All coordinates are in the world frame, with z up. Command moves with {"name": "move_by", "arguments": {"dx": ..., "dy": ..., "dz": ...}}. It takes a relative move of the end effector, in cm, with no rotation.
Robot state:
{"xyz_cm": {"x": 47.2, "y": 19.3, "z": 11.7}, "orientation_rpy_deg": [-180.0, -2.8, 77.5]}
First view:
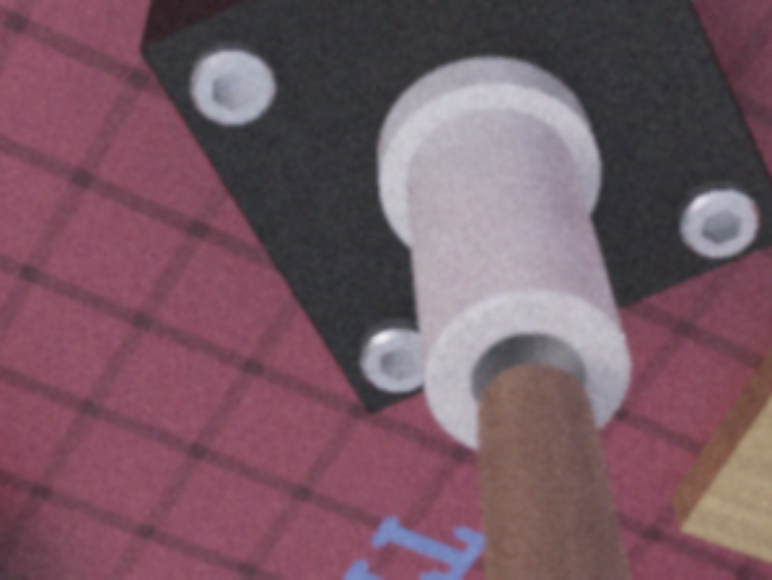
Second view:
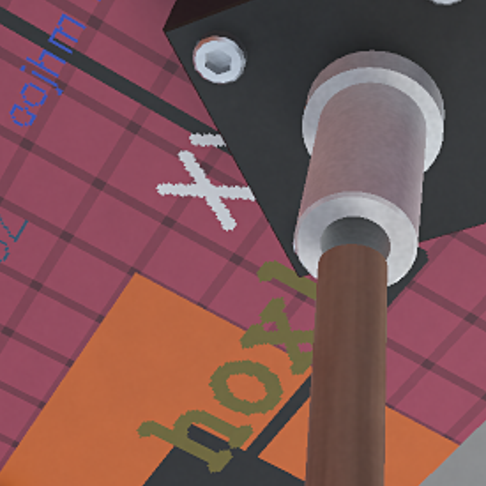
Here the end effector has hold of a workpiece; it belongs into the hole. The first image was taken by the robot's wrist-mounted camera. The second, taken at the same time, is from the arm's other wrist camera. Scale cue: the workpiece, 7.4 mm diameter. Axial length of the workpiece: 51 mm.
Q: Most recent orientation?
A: [-180.0, -2.8, 77.5]
